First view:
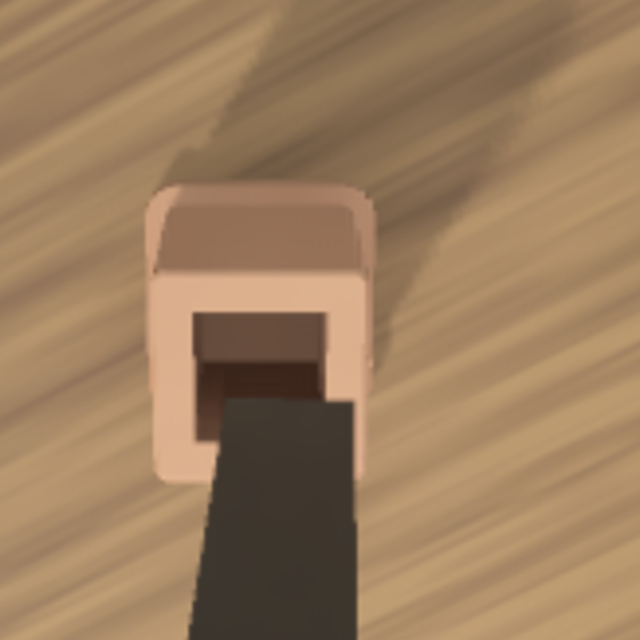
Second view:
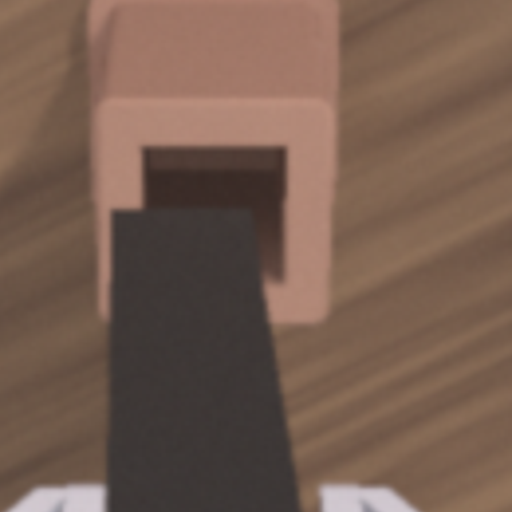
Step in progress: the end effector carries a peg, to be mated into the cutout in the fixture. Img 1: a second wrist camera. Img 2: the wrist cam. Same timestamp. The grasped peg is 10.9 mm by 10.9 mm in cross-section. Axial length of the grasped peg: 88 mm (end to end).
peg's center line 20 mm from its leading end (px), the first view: (284, 538)
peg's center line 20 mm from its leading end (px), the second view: (187, 357)
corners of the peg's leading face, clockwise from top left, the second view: (110, 209), (251, 207), (250, 342), (112, 344)
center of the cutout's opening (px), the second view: (213, 215)

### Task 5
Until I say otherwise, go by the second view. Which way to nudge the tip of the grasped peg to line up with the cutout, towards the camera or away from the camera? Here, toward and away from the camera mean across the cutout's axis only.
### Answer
away

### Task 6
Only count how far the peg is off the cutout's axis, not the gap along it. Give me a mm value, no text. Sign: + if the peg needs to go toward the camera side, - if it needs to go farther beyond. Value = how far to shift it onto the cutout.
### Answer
-2.0
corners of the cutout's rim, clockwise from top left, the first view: (192, 311), (327, 311), (325, 443), (194, 443)
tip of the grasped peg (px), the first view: (290, 461)
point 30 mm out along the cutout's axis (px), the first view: (259, 463)
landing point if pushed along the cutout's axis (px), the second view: (183, 192)
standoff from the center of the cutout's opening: 22.0 mm
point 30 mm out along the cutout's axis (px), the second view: (214, 336)
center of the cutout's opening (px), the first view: (260, 378)
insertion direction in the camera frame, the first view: [0.00, -0.42, 0.91]

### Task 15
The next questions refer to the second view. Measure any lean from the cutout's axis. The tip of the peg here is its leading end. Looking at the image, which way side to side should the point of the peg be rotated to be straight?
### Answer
Right
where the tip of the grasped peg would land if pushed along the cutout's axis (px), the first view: (287, 399)
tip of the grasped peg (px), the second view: (181, 276)

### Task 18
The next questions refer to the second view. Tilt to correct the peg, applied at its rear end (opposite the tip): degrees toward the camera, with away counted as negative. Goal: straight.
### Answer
-2°

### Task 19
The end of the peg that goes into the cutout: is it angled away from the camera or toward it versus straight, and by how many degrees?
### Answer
Away from the camera, 2°
